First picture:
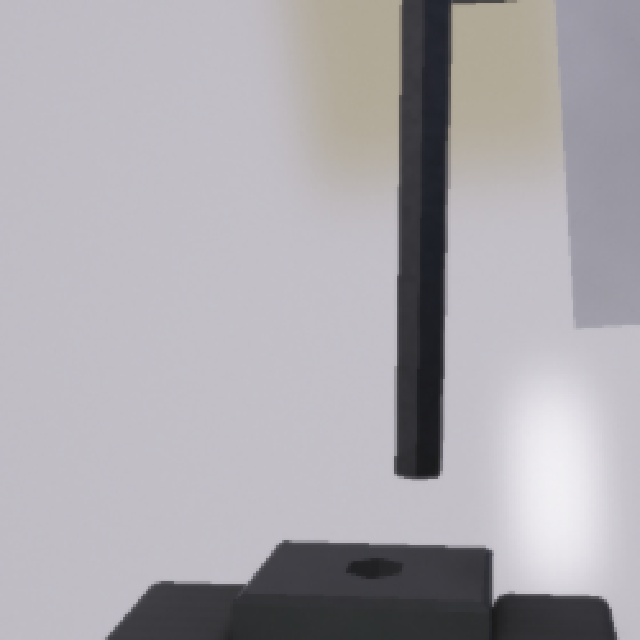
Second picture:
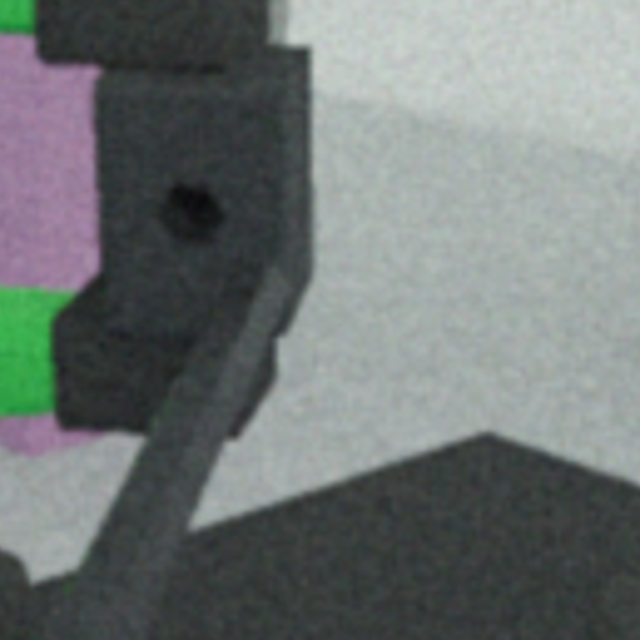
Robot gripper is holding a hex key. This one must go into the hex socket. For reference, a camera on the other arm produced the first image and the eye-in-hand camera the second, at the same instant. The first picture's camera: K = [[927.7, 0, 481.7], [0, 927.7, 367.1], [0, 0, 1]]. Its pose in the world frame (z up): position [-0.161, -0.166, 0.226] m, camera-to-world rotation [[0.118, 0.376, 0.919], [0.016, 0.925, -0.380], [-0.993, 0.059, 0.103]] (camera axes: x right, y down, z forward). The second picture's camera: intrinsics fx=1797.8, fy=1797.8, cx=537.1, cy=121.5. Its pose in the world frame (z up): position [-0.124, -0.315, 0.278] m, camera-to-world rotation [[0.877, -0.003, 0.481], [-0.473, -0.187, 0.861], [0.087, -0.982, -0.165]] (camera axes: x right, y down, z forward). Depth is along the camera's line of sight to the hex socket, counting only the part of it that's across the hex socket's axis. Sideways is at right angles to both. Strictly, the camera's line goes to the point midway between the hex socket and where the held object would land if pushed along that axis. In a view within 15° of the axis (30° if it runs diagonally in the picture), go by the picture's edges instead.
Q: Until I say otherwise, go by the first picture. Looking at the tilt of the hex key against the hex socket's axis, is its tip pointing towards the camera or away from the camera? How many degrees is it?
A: Towards, 1°
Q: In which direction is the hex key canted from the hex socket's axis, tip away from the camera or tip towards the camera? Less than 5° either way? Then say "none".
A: none
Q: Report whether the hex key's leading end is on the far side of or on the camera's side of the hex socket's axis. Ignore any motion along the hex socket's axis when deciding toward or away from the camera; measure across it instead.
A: Far side
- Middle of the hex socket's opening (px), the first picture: (374, 567)
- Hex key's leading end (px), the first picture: (419, 475)
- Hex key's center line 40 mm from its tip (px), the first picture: (426, 38)
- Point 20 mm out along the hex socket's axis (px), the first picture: (376, 343)
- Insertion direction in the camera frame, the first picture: [-0.02, 0.99, 0.13]
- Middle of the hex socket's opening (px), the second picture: (190, 215)
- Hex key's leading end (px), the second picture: (258, 286)
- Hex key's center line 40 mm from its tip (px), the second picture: (137, 540)
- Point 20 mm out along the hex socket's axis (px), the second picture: (128, 305)
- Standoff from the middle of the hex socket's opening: 6.9 mm
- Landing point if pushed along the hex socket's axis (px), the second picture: (273, 256)
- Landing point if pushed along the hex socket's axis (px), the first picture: (417, 545)
